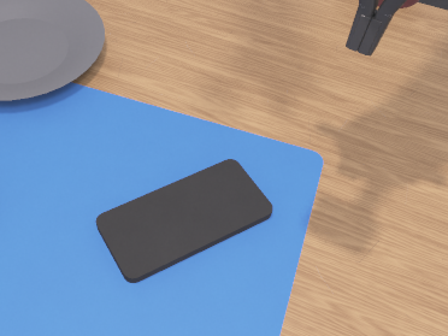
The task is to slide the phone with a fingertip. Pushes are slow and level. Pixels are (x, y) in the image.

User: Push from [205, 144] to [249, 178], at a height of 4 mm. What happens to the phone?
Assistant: It slides, and turns clockwise by about 20° (seen from above).
